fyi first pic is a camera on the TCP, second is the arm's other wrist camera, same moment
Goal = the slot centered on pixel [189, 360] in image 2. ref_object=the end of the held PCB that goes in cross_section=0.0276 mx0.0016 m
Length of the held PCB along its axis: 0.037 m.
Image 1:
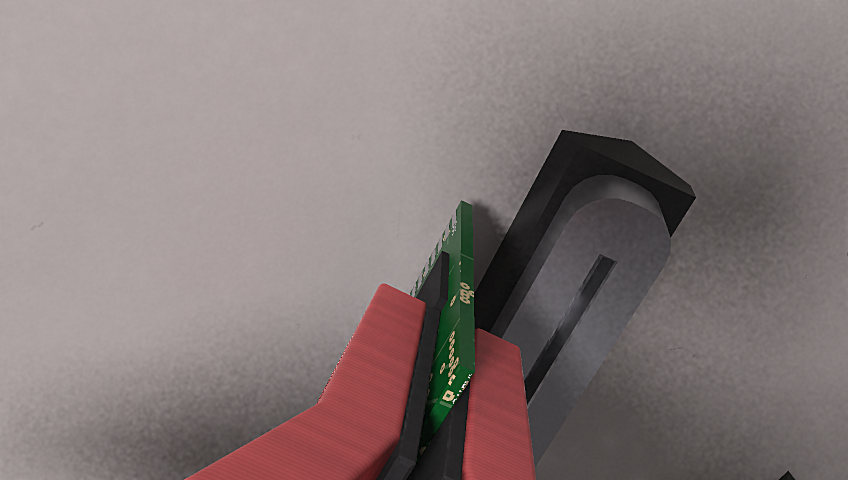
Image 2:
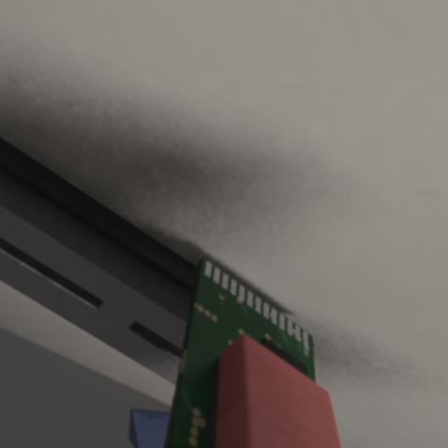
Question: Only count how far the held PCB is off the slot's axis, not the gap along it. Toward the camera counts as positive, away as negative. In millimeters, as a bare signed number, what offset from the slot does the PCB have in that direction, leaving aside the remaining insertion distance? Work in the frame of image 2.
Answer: 17

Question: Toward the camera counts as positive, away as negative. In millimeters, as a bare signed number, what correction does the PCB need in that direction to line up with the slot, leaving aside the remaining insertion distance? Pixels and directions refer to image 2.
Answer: -17

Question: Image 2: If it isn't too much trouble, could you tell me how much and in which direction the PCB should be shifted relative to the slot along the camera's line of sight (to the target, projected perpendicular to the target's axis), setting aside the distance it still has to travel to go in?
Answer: 17 mm away from the camera

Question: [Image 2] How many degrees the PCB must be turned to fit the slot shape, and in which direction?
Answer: 2° counterclockwise

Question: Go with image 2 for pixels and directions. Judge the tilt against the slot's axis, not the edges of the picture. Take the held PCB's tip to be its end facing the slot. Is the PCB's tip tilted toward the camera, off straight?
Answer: Yes.

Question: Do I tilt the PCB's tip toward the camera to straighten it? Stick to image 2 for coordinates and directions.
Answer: No.

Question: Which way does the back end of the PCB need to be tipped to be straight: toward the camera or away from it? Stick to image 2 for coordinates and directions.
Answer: The back end needs to be tipped toward the camera.

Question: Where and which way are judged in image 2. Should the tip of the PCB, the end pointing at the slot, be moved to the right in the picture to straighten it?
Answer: No

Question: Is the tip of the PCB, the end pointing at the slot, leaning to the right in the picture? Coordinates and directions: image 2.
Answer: Yes

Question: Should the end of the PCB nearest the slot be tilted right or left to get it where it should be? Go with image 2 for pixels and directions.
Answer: left

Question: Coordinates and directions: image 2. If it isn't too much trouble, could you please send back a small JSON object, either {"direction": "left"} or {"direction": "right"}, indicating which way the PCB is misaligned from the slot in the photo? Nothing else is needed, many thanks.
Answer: {"direction": "right"}

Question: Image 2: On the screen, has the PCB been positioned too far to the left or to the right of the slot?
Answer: It has been positioned too far to the right.
